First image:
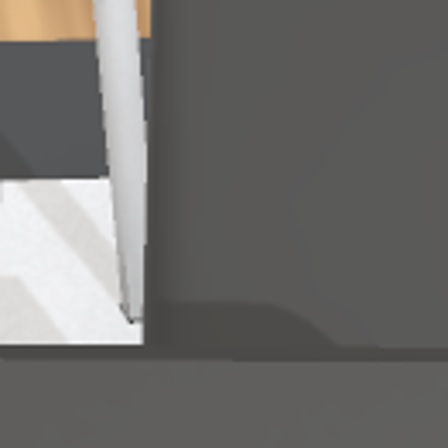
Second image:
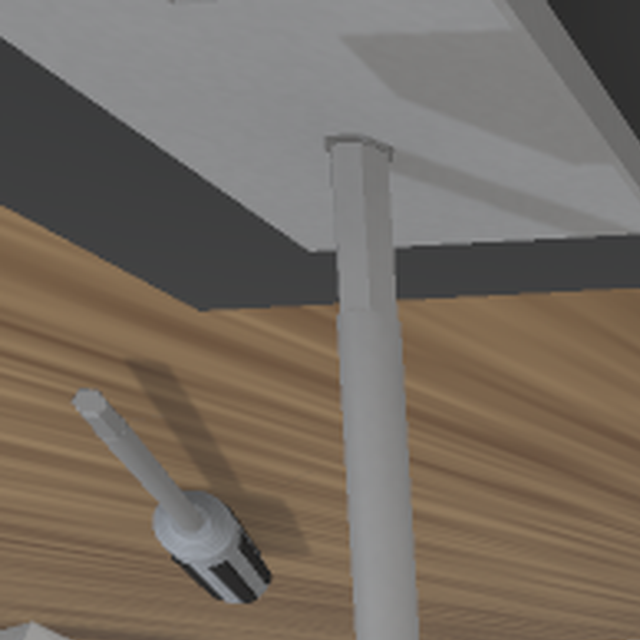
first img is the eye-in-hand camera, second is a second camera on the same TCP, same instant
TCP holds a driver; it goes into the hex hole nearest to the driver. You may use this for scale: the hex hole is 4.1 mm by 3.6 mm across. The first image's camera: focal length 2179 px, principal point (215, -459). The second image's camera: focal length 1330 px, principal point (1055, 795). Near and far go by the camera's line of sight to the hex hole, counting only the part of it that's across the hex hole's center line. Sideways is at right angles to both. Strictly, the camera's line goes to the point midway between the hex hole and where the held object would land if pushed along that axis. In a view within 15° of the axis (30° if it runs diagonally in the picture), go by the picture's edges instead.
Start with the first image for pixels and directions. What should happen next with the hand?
It's lined up and straight, so push it straight in.
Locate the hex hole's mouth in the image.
(140, 305)
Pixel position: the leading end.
(140, 305)
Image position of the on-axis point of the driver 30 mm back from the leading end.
(122, 91)
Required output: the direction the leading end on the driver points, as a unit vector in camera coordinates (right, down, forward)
[0.03, 0.80, 0.59]
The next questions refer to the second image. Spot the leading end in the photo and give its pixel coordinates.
(358, 151)
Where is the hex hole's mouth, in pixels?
(359, 149)
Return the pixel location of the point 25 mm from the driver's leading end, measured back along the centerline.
(384, 573)
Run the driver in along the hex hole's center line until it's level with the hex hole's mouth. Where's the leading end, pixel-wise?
(358, 148)
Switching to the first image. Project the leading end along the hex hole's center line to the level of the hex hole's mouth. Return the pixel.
(140, 306)
